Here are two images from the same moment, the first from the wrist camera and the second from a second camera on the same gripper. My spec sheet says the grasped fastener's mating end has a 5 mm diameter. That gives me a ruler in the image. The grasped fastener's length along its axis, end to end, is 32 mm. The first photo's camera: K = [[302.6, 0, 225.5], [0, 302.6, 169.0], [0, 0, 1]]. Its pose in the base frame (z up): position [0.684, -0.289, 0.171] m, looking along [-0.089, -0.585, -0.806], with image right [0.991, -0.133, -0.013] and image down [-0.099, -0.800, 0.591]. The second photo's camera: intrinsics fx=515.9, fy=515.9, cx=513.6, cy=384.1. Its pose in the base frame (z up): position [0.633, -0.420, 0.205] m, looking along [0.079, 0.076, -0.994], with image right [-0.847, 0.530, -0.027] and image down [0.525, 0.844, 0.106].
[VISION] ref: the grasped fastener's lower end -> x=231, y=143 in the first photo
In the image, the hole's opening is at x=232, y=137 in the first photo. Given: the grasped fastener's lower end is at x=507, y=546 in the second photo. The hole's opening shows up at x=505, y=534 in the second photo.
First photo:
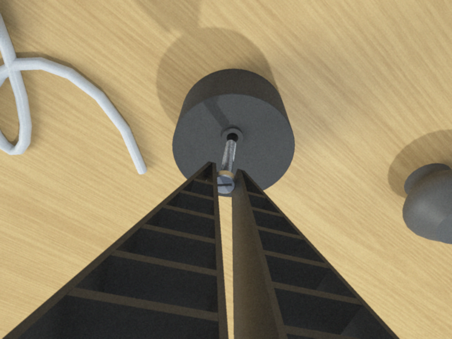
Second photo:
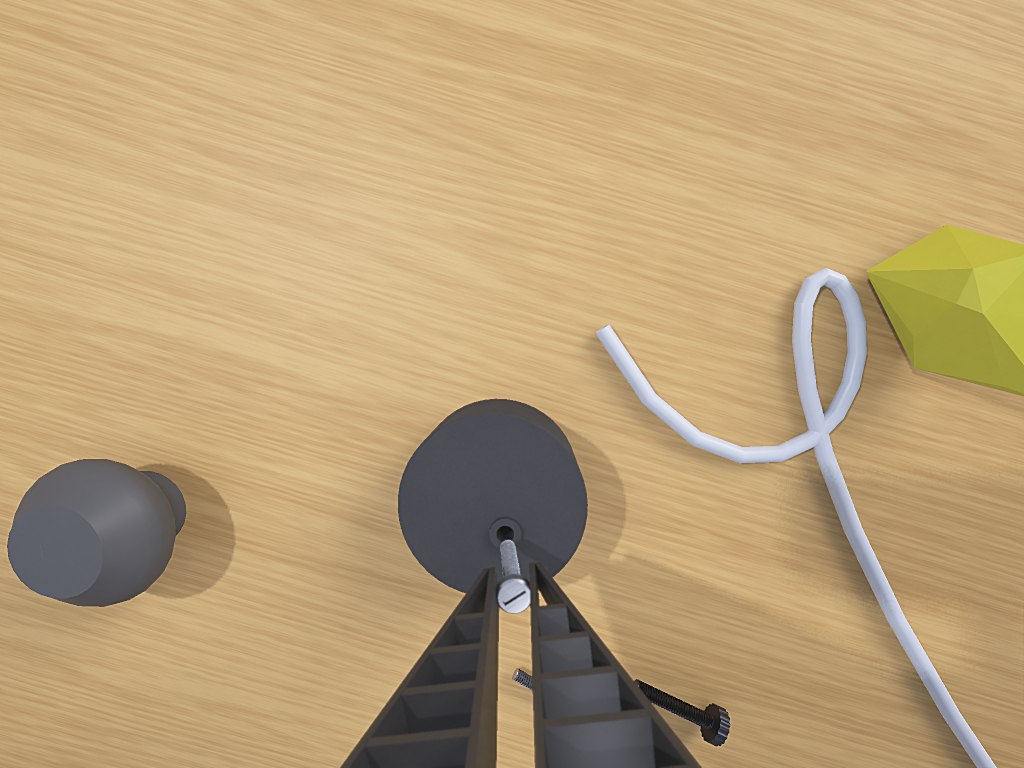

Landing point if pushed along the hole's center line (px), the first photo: x=231, y=135
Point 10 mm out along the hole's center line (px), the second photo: x=503, y=546
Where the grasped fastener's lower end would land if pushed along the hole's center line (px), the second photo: x=508, y=537
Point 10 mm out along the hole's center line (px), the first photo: x=232, y=148
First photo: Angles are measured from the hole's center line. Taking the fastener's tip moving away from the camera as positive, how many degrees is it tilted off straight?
1.5°
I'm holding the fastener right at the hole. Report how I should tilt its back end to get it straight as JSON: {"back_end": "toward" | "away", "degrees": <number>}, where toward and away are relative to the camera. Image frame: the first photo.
{"back_end": "away", "degrees": 1.5}
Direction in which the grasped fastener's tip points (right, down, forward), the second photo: [-0.07, -0.09, 0.99]
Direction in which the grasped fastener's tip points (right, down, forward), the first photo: [0.10, -0.57, 0.82]
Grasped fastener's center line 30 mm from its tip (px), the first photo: x=224, y=181
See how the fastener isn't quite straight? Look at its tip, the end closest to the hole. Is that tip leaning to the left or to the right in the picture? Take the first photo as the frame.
Right
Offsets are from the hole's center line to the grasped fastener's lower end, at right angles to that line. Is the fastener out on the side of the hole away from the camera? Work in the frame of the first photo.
No
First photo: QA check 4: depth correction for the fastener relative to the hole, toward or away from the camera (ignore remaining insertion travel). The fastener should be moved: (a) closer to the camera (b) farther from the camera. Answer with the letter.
b
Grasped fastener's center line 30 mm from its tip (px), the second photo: x=513, y=592
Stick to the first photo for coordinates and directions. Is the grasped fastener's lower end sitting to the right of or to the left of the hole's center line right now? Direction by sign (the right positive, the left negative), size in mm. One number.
-0.7
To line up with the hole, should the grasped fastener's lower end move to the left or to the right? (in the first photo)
Right
